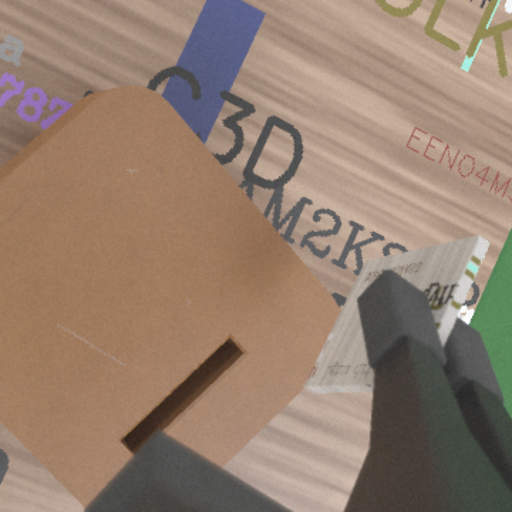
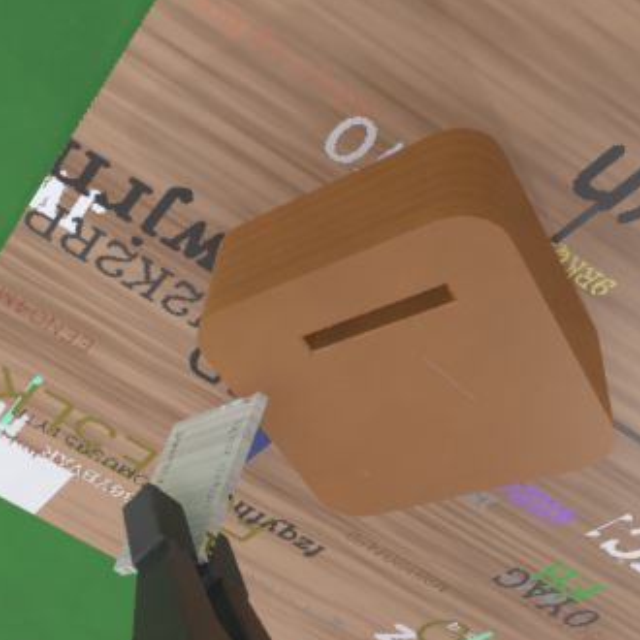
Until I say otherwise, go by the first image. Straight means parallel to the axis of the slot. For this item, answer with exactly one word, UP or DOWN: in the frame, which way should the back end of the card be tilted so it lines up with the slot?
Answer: DOWN

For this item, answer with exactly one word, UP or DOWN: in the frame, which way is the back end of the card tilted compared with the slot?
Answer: UP

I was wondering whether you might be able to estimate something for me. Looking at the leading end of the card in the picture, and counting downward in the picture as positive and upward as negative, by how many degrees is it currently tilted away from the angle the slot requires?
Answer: +13°

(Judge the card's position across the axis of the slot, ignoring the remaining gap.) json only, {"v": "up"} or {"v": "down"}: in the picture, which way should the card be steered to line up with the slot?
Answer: {"v": "down"}

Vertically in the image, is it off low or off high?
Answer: High

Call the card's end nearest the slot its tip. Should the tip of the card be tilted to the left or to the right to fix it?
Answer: The tip should be tilted to the right.

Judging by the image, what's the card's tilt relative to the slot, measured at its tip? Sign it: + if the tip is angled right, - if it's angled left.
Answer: -8°

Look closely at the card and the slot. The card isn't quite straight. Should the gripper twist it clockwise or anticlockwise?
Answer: clockwise

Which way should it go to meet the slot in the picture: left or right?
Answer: Left
